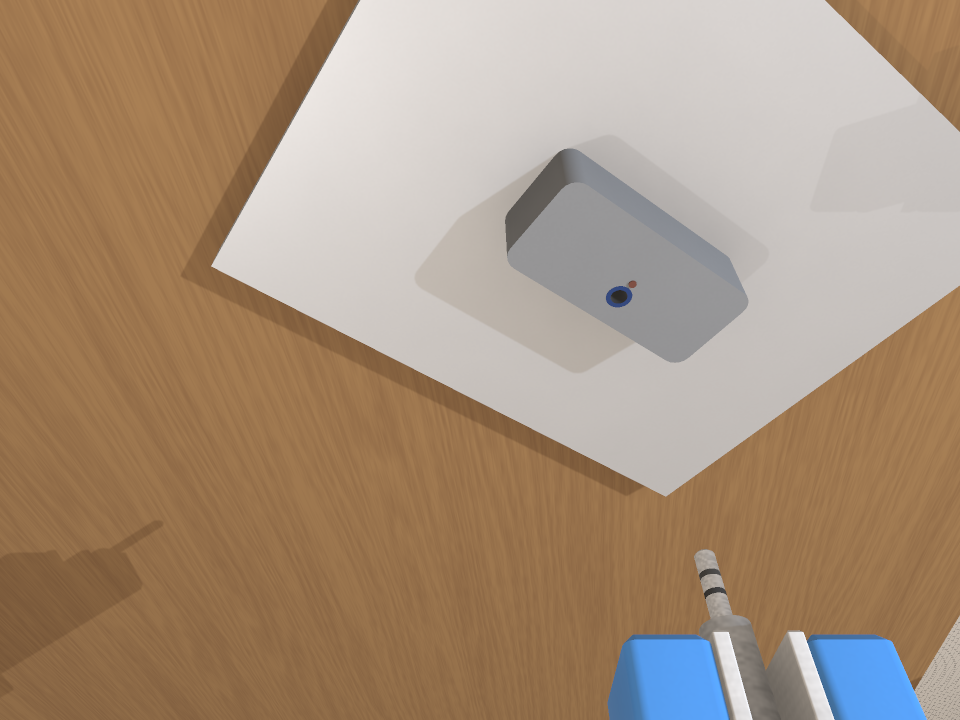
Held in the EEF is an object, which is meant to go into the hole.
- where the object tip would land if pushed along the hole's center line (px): (633, 291)
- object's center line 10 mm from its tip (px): (718, 605)
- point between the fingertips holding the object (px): (739, 665)
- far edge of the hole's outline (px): (620, 303)
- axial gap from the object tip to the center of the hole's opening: 77.0 mm
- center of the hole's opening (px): (619, 296)
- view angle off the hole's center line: 38°
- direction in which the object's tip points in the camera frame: [-0.01, -0.66, 0.75]
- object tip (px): (703, 553)
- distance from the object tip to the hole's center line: 3.7 mm
